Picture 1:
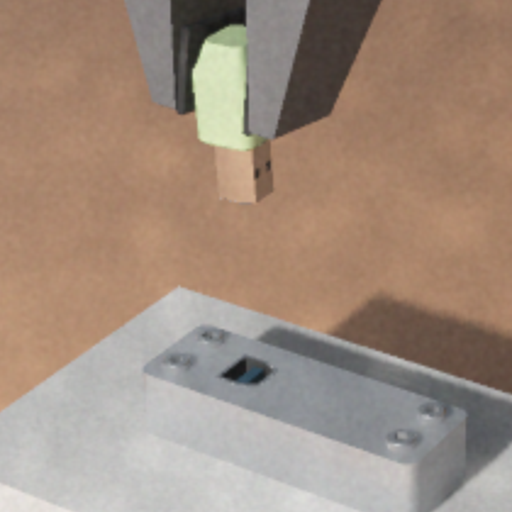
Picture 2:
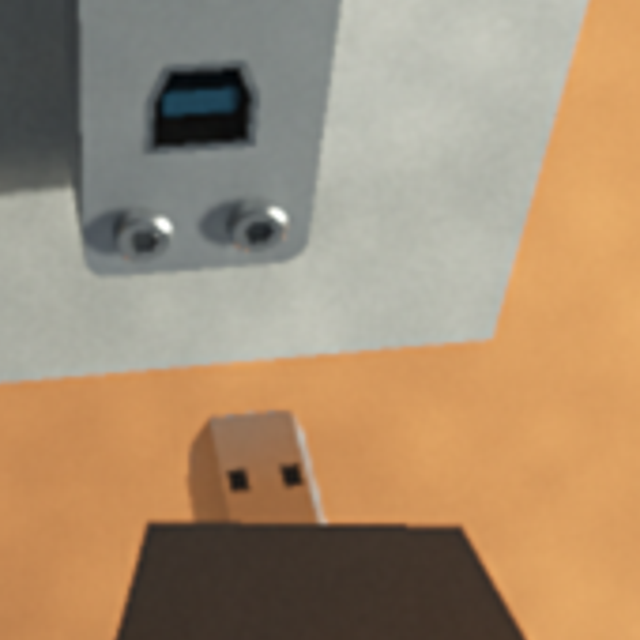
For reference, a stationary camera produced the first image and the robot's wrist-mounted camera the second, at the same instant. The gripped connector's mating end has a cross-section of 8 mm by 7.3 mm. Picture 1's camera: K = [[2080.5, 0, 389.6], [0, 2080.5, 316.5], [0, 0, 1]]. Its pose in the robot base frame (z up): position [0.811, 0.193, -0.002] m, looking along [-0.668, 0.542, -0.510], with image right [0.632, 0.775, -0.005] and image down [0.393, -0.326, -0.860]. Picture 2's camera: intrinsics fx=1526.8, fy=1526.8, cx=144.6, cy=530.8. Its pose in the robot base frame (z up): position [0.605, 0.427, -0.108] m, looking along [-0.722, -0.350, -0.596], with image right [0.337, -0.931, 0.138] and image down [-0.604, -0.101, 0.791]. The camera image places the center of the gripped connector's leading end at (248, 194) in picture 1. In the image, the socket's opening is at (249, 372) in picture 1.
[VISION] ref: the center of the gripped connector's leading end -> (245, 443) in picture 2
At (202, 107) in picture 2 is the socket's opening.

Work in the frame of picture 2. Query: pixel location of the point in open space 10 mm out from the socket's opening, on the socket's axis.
(222, 186)
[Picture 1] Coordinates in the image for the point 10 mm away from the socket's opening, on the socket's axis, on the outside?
(247, 326)
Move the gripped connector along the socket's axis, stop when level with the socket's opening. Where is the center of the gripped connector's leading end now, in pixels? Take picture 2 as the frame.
(168, 114)
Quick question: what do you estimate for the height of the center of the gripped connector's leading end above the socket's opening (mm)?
36
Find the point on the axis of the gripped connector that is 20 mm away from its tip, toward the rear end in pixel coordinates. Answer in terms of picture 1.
(240, 92)
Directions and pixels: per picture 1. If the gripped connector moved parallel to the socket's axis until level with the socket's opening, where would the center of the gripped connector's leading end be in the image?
(256, 364)
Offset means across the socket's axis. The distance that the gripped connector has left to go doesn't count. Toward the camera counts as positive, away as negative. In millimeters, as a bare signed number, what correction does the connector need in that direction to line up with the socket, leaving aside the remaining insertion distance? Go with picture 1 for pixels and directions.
3
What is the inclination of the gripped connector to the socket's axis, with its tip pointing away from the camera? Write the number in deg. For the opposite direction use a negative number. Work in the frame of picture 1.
-2
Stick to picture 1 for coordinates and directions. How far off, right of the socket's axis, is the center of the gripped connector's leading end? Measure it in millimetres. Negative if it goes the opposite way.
1
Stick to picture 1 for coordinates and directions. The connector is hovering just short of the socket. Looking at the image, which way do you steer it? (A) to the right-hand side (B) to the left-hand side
B
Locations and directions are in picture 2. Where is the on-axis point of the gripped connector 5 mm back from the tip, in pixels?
(258, 502)
